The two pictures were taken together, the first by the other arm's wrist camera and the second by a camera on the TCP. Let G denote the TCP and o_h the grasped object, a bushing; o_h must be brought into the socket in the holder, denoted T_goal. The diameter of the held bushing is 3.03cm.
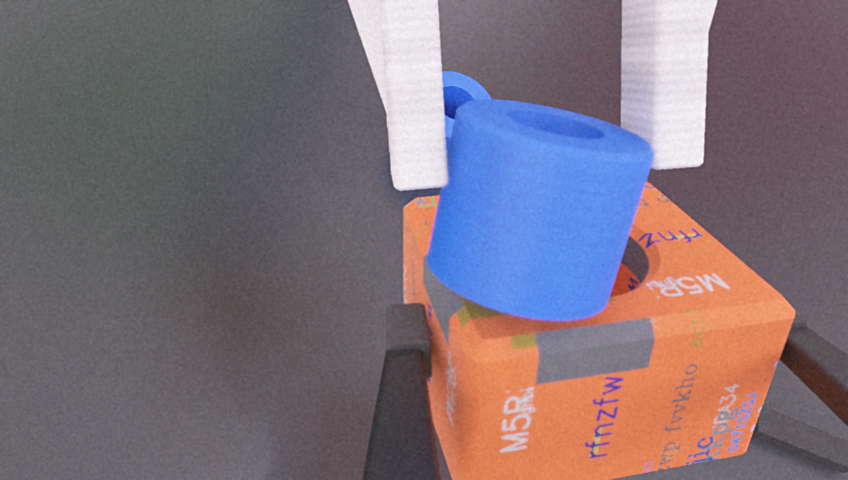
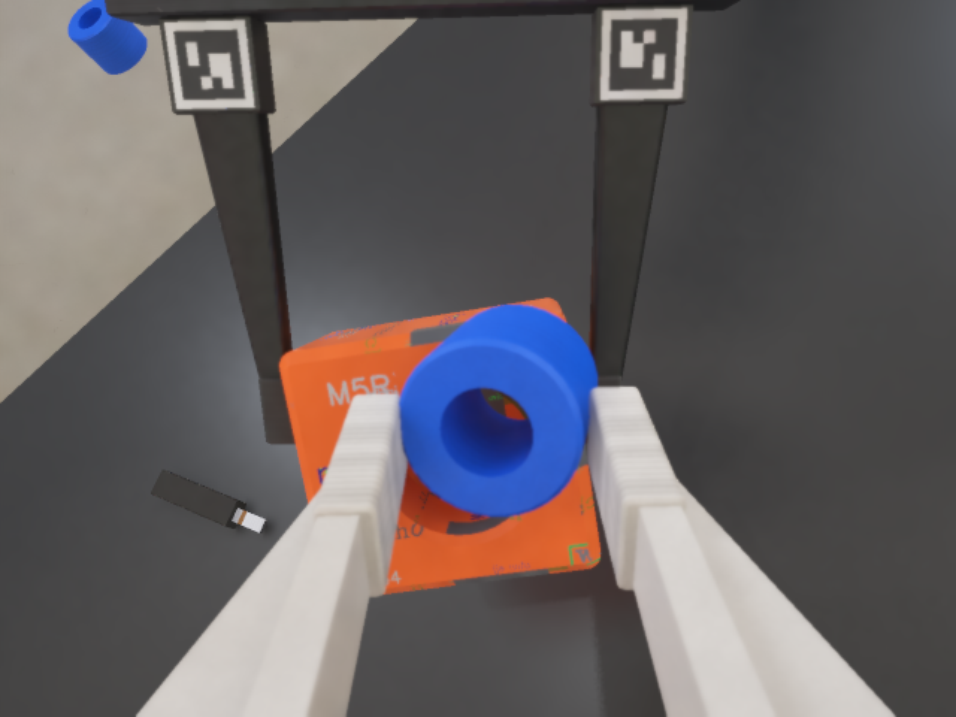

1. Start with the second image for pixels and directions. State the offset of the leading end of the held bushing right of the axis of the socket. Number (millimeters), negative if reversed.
12.5
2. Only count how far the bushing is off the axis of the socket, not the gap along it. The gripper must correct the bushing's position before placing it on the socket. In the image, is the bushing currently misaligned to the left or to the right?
To the right
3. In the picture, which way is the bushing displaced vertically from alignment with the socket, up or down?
Up
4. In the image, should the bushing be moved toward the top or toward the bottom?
Bottom
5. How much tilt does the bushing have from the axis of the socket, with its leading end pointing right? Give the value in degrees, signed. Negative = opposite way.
10
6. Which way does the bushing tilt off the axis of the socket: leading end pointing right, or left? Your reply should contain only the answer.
Right
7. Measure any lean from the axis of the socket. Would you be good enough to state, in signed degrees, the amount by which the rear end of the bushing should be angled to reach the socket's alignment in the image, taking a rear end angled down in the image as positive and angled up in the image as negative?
-7°
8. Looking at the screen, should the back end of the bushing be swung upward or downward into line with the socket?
upward
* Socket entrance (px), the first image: (562, 244)
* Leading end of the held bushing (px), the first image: (517, 273)
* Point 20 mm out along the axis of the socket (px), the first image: (575, 148)
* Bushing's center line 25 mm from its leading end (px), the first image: (555, 126)
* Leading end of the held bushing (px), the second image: (517, 382)
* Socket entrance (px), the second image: (455, 462)
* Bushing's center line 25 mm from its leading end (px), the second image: (486, 432)
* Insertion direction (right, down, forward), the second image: [0.06, -0.17, 0.98]
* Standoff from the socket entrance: 5.3 mm
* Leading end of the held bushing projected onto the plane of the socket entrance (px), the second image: (518, 377)
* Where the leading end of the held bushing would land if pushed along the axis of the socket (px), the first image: (514, 299)
